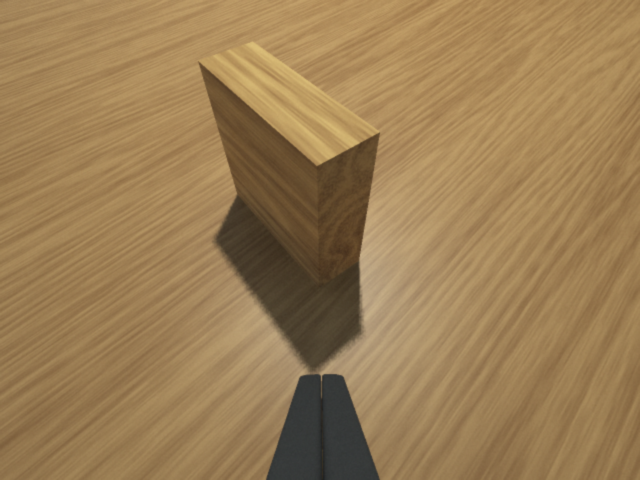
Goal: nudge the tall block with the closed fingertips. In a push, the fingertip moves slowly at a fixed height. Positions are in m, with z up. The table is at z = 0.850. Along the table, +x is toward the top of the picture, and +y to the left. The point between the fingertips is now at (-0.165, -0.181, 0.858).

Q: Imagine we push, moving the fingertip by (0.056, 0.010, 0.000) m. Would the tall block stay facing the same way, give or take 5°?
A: No
